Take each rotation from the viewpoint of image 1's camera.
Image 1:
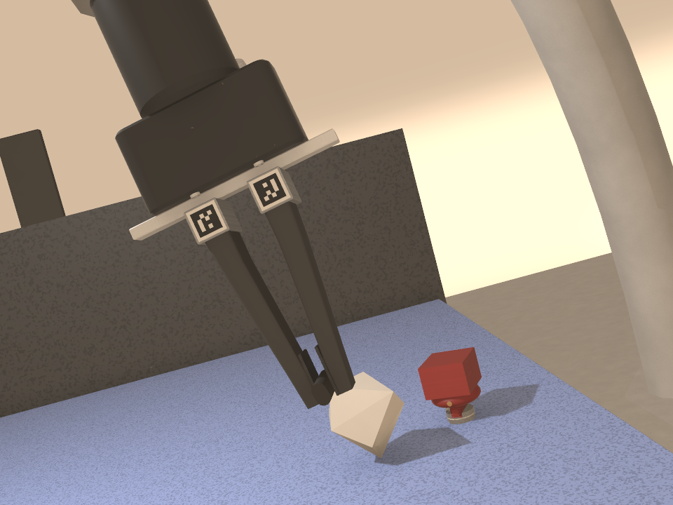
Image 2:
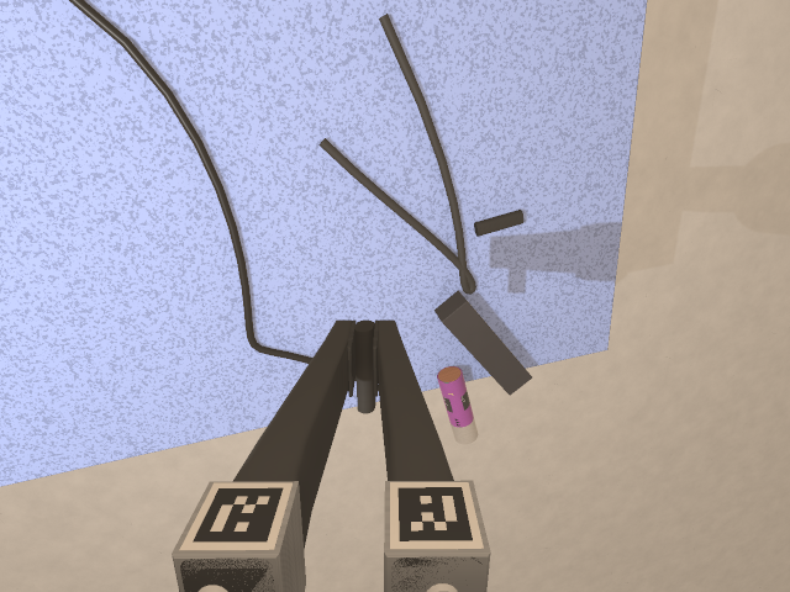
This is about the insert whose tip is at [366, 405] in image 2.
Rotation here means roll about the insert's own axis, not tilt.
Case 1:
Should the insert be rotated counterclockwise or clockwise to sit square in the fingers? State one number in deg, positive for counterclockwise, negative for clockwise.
-7.5
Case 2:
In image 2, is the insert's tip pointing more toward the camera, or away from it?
away
